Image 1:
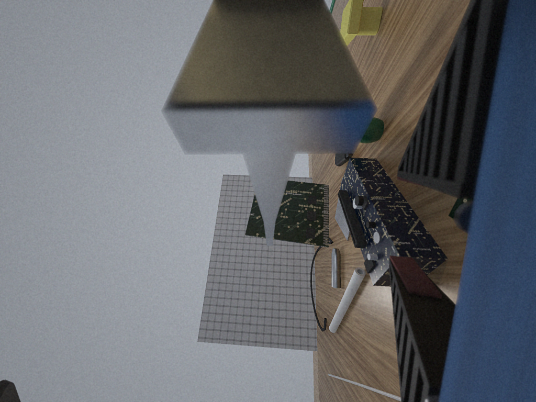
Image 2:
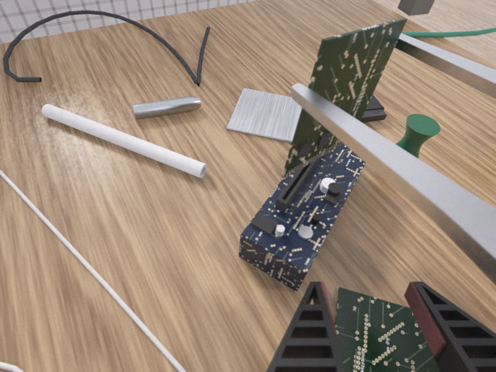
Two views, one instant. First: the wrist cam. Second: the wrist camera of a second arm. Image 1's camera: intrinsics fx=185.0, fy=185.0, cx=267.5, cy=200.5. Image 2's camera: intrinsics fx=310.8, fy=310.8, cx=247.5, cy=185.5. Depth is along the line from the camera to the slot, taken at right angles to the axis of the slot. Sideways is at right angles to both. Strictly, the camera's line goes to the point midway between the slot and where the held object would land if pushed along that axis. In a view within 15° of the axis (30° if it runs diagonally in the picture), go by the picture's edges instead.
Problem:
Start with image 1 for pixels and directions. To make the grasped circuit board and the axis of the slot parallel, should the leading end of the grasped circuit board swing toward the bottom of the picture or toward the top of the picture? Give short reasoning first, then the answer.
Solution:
Leading end at [328, 213]
50 mm back along its center line: [265, 205]
If it were straight, that would be at [264, 210]
The difference has a component of 5.3 px toward the top of the picture
At about 1.26 px/mm, that's 5.3 / 1.26 = 4.2 mm
Its tail end leans asin(4.2 / 50) = 5° that way, so its leading end points toward the bottom of the picture
=> up
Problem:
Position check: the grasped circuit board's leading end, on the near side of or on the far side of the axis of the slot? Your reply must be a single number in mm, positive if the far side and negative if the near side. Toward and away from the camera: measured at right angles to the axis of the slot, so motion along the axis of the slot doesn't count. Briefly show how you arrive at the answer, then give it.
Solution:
Image 1: leading end at [328, 213], slot at [345, 215]
Image 2: leading end at [319, 156], slot at [306, 166]
Let g be the gap along the axis, d the offset away from image 1's camera, and s the offset downward in image 1
s ≈ -0.8 mm
In image 1 it looks 12.0 mm out along the axis: 0.94 g + 0.34 d = 12.0
In image 2 it looks 4.7 mm across the axis (right is positive): -0.55 d - 0.84 s = 4.7
Solving: g = 15.4 mm, d = -7.3 mm
=> -7.3
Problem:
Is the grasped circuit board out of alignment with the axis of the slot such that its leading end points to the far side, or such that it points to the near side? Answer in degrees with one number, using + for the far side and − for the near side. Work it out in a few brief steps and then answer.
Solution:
If it were straight, the grasped circuit board would be seen about 74° from end-on
It's seen about 78° from end-on
Its tail end leans 78 - 74 = 4° to the far side, so its leading end points to the near side
=> -4
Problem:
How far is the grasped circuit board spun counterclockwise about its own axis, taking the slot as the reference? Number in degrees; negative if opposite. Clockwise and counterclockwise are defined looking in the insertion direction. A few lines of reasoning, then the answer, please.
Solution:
Across its leading end, its midline runs from [328, 246] to [328, 186]
Matched to the slot, that would run from [331, 241] to [326, 192]
So it's rolled about 17° clockwise
=> -17
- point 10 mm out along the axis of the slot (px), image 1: [333, 214]
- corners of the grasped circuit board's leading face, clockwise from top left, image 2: [282, 175], [348, 138], [351, 139], [285, 178]
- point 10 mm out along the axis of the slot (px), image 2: [310, 153]
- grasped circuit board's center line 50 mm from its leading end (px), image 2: [358, 56]
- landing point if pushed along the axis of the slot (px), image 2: [312, 176]
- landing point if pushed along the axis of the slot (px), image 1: [349, 214]
